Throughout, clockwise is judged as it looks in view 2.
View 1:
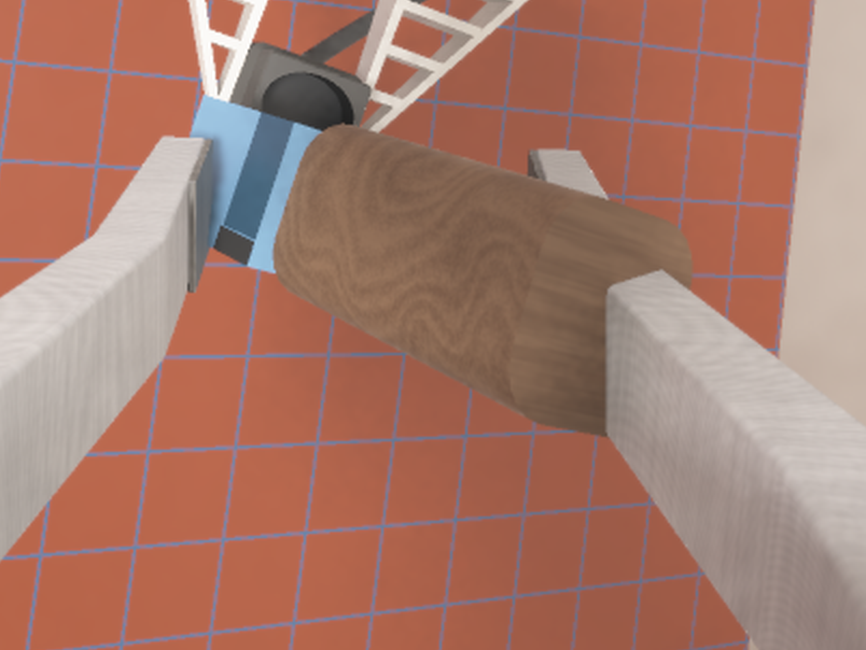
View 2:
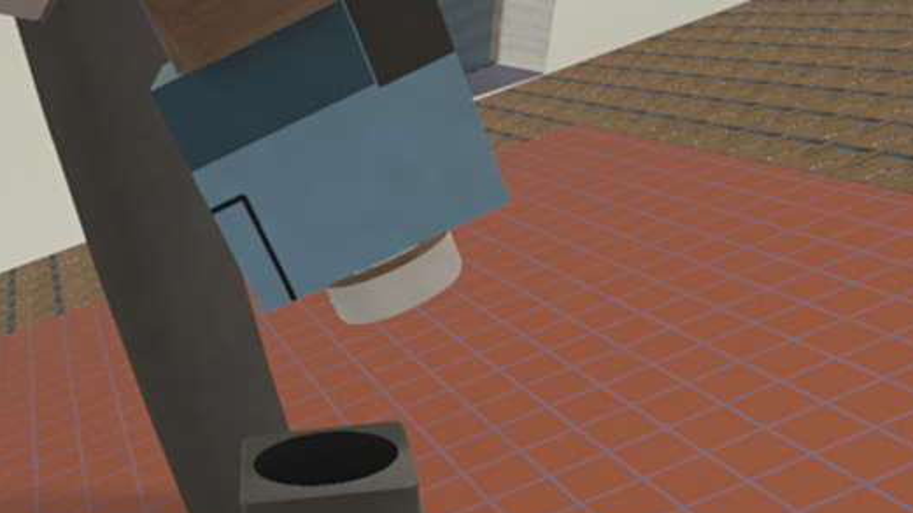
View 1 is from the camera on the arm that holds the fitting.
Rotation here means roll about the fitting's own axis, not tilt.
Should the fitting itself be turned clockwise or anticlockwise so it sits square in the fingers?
Anticlockwise
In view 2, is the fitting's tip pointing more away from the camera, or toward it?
Away
